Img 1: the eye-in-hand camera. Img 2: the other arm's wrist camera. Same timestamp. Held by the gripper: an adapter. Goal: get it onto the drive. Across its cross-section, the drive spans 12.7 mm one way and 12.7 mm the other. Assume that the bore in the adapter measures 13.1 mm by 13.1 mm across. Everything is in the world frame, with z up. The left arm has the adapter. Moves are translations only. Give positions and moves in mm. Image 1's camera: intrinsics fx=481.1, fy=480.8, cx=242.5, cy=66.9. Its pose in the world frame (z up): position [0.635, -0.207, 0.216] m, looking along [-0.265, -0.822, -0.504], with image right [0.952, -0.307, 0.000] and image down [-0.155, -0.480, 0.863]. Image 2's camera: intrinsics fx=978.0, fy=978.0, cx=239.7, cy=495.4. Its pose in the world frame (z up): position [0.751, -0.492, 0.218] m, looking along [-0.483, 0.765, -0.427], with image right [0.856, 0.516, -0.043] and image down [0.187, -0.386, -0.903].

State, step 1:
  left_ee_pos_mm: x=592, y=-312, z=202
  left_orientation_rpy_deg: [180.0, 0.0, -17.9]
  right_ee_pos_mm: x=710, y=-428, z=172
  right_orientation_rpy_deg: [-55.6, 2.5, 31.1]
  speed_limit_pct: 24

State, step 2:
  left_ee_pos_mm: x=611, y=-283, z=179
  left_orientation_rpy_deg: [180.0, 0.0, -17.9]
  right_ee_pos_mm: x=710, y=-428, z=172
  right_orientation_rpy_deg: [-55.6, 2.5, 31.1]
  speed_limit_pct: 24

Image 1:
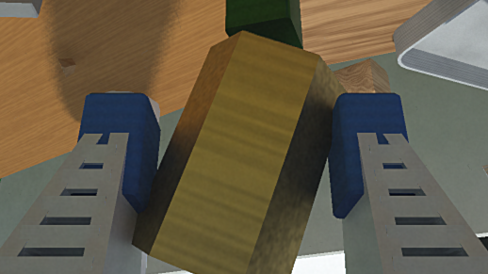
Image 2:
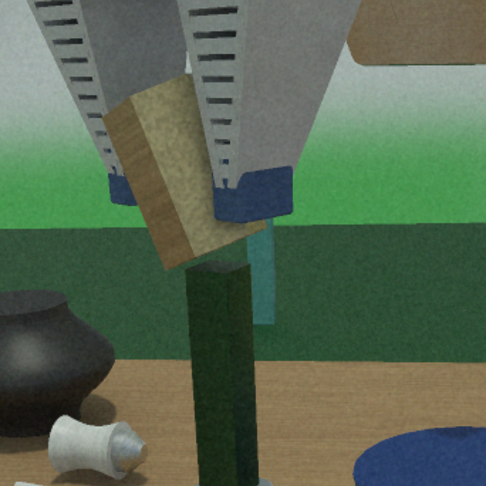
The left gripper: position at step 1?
x=592, y=-312, z=202

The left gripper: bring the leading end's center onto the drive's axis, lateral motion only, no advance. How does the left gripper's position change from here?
x=-2, y=3, z=0
